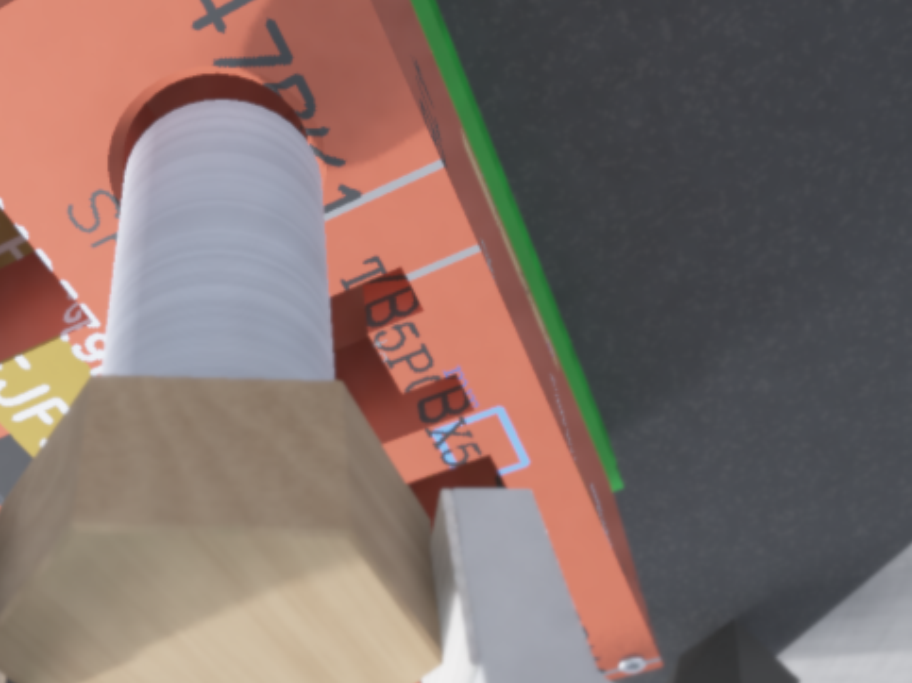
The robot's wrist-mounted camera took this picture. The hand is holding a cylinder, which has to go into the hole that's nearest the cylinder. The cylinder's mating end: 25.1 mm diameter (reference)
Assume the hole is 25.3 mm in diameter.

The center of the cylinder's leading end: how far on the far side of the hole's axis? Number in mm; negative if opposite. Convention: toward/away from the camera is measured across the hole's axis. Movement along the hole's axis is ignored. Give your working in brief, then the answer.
Tip at (223, 191), hole at (217, 172)
Gap along the axis ≈ 8.4 mm
Pushed straight in, it lands at (223, 156)
Its miss has a component of 16.1 px closer to the camera
Scale that way ≈ 6.85 px/mm
Offset = 16.1 / 6.85 = 2.4 mm
=> -2.4
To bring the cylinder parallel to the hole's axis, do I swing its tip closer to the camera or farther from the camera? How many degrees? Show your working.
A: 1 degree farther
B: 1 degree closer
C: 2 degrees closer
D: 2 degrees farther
Tip at (223, 191)
50 mm back along its center line: (215, 489)
If it were straight, that would be at (219, 476)
The difference has a component of 13.1 px farther from the camera
At about 6.93 px/mm, that's 13.1 / 6.93 = 1.9 mm
Its rear end leans asin(1.9 / 50) = 2° that way, so its tip points closer to the camera
=> D
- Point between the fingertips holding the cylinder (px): (213, 558)
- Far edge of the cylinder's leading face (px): (221, 271)
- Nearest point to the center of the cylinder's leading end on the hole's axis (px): (216, 208)
